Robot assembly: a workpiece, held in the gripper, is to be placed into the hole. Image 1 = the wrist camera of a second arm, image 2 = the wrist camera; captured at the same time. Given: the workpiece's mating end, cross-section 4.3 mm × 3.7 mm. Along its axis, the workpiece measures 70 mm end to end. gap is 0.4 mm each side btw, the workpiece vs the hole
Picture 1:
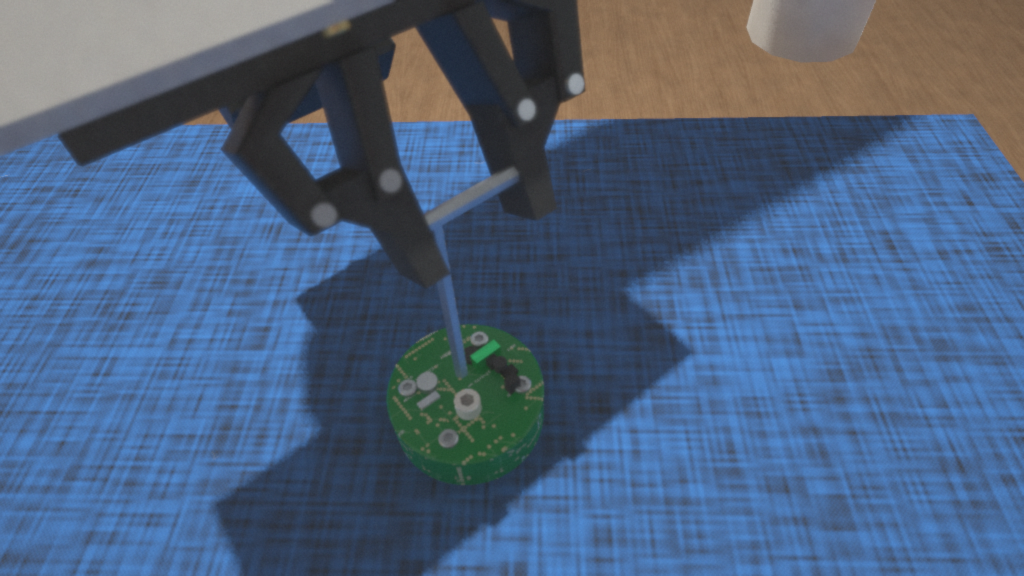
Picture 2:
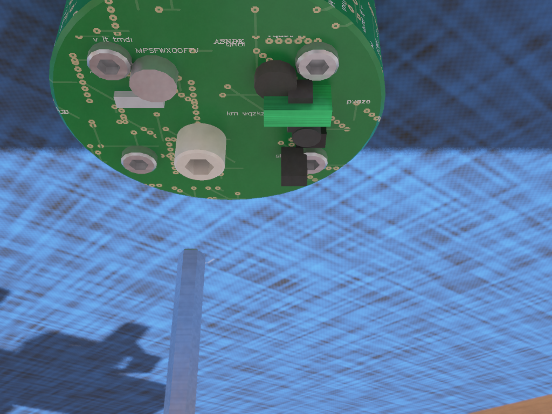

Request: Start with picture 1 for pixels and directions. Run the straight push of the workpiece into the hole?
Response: Yes. It's lined up and straight, so slide it straight in.
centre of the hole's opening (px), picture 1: (467, 399)
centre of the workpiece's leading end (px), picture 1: (461, 372)
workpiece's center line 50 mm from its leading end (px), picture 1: (442, 270)
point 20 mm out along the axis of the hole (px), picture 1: (461, 369)
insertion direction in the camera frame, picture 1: [0.03, 0.62, 0.78]
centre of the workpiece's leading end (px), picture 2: (192, 253)
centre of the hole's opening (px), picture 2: (199, 167)
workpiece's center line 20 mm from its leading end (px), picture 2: (181, 379)
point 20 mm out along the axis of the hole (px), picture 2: (190, 270)
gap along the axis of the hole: 17.2 mm
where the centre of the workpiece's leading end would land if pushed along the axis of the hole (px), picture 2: (199, 165)
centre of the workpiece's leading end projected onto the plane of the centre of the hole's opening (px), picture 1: (466, 399)
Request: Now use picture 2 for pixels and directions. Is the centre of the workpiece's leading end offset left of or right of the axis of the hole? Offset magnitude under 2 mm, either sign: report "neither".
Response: neither
